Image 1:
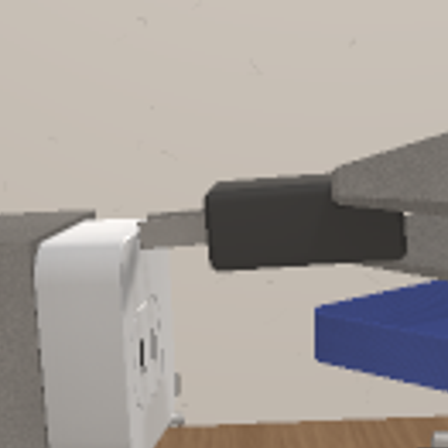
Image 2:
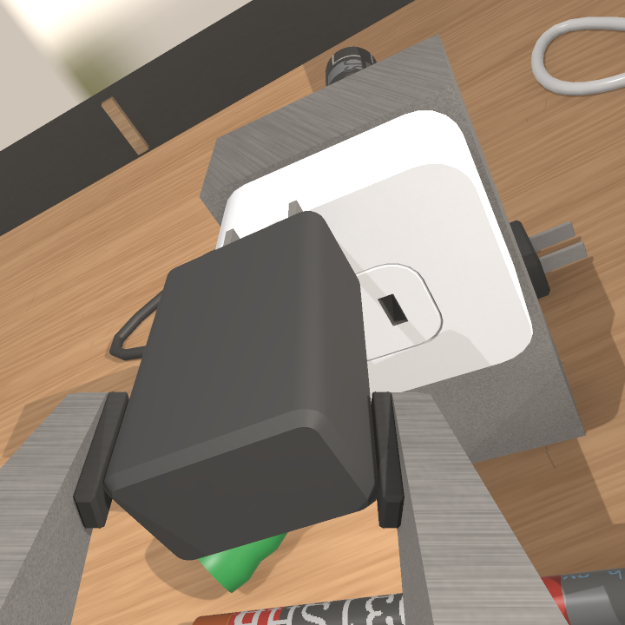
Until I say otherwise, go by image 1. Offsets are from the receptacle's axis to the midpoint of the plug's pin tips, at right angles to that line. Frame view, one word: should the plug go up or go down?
down
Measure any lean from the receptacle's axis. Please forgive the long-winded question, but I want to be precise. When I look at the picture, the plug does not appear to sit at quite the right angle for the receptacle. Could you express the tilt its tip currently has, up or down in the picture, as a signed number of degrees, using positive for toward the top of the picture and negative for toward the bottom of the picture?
-4°
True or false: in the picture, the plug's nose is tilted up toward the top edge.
False
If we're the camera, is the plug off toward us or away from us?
toward us
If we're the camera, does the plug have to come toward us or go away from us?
away from us
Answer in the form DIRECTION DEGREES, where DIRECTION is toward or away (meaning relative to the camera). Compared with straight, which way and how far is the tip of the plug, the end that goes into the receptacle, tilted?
toward 3
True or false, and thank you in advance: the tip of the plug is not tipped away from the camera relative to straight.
True
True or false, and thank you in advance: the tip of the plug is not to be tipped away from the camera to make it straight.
False
